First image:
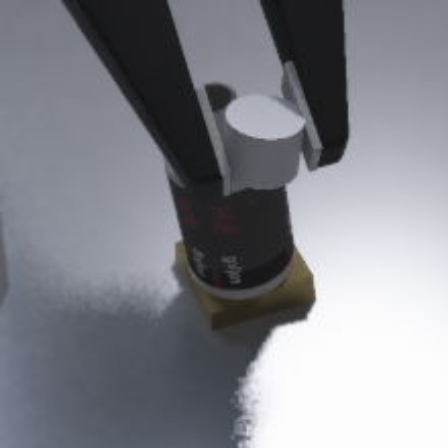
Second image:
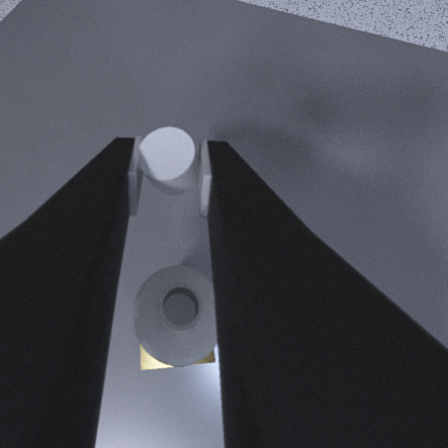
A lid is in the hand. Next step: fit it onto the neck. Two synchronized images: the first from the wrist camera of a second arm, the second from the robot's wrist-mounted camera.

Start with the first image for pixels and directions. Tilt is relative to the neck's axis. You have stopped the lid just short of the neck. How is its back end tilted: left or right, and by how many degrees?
Right, 13°
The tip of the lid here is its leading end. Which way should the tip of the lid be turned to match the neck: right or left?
Right
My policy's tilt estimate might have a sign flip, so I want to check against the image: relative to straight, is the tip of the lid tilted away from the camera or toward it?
The tip is tilted toward the camera.
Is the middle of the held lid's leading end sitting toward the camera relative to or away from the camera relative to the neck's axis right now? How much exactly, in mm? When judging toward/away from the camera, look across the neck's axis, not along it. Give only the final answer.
Toward, 40.3 mm
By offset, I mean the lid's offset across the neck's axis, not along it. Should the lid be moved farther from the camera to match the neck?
Yes
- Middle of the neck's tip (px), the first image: (211,98)
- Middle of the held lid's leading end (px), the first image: (259,166)
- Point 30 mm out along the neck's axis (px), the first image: (192,5)
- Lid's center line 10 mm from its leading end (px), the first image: (263,131)
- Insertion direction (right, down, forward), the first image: [0.08, 0.70, 0.71]
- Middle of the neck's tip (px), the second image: (180,305)
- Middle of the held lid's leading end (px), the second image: (175,170)
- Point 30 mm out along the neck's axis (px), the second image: (186,288)
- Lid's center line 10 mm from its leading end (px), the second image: (168,158)
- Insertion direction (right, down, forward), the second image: [-0.02, 0.51, 0.86]
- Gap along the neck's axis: 10.3 mm
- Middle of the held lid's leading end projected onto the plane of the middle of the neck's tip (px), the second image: (174,183)
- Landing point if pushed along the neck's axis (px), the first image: (265,197)
